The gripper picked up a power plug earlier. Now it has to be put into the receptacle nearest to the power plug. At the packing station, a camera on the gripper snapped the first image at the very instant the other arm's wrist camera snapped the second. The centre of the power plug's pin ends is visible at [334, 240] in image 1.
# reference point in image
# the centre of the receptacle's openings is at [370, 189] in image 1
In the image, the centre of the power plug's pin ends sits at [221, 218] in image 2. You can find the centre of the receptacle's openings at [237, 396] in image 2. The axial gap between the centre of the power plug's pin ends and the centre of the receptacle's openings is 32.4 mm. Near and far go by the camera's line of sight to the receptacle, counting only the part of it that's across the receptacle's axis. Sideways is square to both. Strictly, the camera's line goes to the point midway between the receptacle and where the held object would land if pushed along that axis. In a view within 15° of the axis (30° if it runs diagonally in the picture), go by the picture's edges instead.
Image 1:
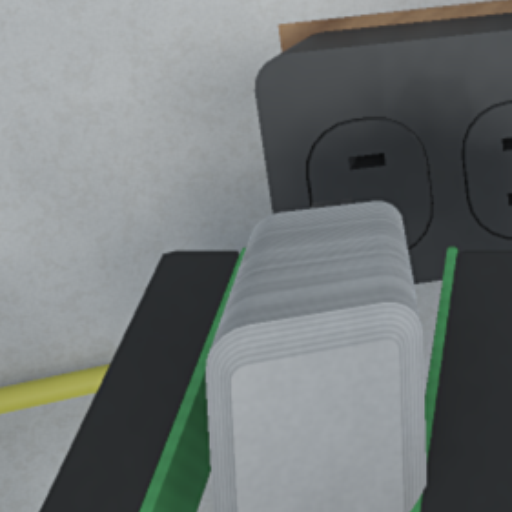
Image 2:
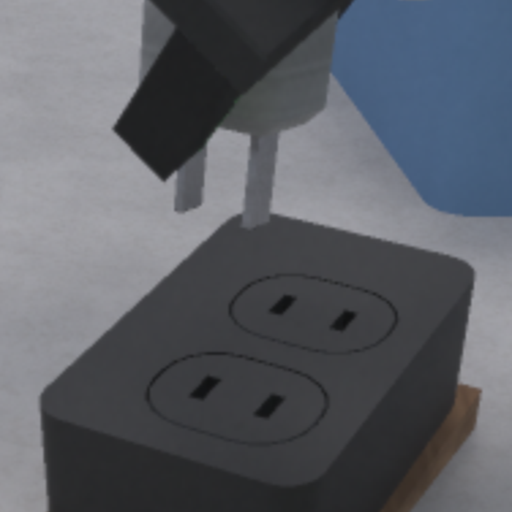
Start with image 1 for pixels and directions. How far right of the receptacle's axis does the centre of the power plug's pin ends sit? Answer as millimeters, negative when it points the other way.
-2
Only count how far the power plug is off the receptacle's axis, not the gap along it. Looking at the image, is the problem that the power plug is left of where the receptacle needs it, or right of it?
It's left of it.
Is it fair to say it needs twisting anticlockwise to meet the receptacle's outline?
Yes
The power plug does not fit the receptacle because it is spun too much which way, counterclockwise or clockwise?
clockwise
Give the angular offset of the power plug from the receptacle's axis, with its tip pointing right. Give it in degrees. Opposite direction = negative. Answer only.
-9
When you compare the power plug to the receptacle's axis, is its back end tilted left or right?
right
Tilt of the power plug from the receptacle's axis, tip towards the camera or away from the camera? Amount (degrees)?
7° away
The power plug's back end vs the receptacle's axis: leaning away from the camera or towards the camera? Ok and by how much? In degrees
7° towards
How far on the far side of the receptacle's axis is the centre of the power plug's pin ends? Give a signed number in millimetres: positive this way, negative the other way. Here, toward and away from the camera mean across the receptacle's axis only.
-3
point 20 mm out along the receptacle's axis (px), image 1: [351, 230]
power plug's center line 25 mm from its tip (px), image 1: [329, 316]
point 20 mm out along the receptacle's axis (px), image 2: [240, 294]
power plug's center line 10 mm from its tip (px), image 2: [227, 153]
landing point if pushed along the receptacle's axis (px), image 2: [217, 390]
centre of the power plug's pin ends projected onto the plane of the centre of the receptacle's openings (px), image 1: [368, 171]
